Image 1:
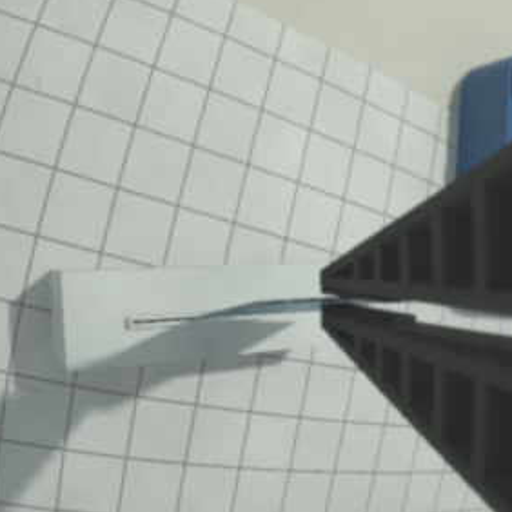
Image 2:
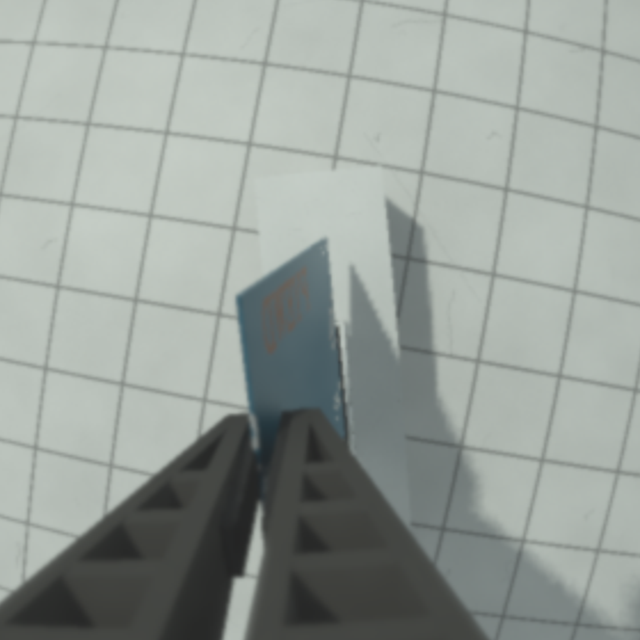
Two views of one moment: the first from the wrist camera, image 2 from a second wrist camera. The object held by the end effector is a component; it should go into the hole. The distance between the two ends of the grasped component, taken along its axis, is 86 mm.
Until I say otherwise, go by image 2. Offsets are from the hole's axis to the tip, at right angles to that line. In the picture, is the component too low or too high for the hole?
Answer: It's too high in the picture.

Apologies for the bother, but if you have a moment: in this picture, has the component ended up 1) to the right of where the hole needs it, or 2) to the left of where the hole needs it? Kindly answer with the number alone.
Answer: 2

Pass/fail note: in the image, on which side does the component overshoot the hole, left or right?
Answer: Left

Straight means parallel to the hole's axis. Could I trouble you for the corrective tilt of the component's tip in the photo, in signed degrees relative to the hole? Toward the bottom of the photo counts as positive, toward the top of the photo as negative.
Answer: +11.4°

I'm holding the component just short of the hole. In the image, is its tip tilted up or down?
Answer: Up
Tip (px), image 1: (264, 313)
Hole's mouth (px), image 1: (200, 317)
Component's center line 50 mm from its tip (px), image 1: (309, 305)
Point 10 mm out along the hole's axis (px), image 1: (210, 320)
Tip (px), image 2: (335, 338)
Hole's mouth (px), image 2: (345, 424)
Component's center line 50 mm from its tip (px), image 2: (301, 397)
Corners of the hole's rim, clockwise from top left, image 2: (334, 330), (339, 329), (354, 514), (349, 514)
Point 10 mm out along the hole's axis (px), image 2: (345, 430)
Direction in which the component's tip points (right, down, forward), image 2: [0.20, -0.24, 0.95]
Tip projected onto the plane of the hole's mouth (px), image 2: (335, 337)
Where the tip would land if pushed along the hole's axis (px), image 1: (255, 311)
